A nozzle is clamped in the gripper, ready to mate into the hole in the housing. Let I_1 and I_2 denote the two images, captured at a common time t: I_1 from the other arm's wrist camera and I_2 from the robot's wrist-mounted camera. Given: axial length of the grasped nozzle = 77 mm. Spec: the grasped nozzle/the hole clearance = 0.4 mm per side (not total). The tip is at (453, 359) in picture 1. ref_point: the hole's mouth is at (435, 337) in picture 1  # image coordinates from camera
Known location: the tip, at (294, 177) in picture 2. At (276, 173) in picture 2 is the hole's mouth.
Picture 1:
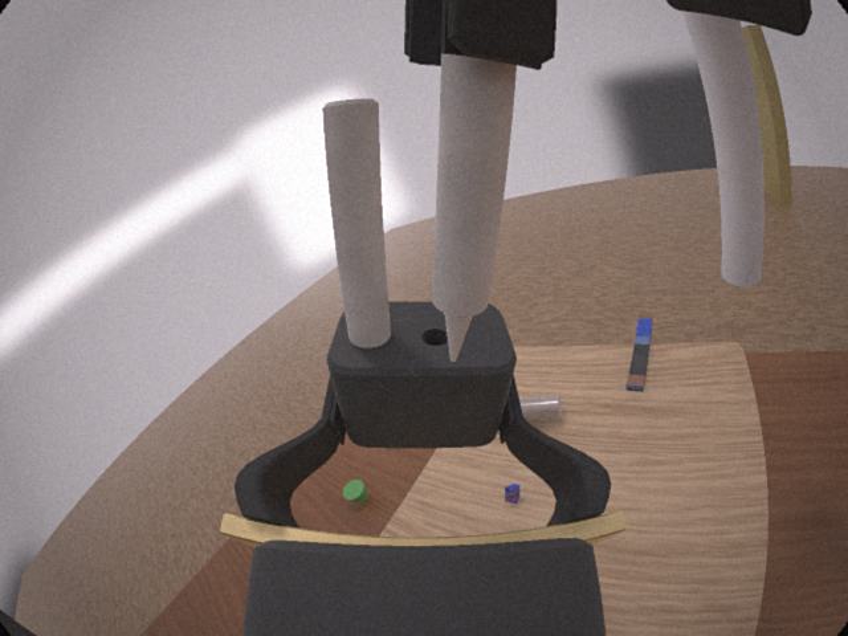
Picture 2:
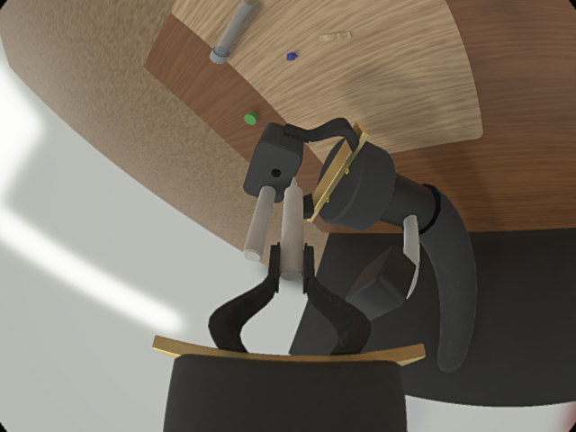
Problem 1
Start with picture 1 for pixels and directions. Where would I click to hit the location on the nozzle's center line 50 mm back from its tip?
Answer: (474, 137)

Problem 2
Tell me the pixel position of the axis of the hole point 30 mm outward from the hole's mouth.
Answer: (437, 232)

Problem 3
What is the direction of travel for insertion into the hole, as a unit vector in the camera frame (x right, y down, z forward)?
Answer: [0.00, 0.82, 0.57]

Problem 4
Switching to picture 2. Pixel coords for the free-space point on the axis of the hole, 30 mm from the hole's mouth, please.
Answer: (269, 200)

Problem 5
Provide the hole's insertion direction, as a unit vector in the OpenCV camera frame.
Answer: [0.10, -0.70, 0.71]

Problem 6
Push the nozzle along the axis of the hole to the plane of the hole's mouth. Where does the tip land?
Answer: (294, 175)

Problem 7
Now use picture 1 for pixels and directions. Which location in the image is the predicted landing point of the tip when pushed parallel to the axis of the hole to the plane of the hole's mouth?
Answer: (452, 368)

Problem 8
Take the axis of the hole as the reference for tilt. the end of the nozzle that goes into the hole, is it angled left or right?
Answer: left

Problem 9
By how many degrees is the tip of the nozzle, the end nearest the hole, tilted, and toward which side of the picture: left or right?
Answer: 1.6° to the left

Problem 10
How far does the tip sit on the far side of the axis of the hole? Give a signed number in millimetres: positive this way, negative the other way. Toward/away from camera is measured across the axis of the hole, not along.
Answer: -12.2

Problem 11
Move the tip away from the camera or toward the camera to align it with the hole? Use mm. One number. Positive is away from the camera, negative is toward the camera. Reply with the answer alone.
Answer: 12.2

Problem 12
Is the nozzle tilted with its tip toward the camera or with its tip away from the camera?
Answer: It's tilted 3.1° with its tip away from the camera.

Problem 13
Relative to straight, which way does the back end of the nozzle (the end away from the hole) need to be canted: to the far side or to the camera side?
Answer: Far side

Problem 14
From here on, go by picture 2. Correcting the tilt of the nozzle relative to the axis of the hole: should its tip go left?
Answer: no
